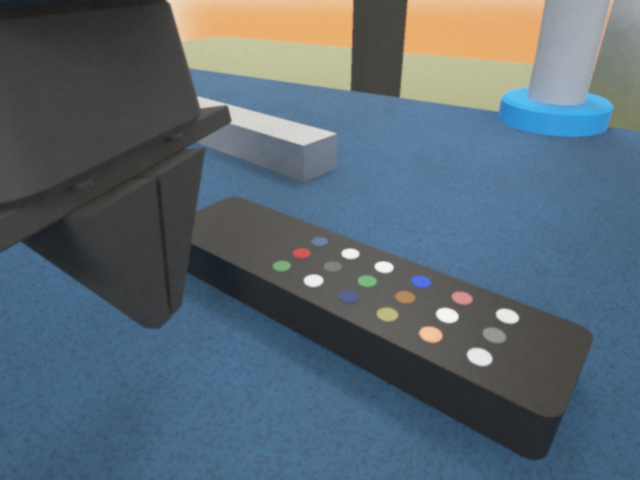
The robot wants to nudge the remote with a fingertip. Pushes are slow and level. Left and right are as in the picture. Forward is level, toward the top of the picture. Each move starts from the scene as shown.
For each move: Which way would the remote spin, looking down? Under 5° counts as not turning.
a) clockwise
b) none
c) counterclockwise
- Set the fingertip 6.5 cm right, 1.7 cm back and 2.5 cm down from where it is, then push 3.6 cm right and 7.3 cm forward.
c
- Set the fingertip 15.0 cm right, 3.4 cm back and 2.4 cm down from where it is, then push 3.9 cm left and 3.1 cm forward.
b
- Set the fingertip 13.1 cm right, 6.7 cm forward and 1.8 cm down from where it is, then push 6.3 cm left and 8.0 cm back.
a
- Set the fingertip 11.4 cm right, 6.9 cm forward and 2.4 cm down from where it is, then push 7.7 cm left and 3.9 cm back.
a
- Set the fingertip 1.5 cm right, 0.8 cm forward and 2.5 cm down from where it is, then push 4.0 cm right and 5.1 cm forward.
a
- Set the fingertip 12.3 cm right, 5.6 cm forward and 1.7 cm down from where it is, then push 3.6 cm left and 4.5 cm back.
a
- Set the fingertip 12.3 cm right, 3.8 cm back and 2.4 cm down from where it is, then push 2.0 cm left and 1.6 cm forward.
b
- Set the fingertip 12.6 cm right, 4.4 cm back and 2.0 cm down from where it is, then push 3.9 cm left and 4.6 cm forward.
b
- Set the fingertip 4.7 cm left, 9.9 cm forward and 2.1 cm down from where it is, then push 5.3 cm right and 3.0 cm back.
b
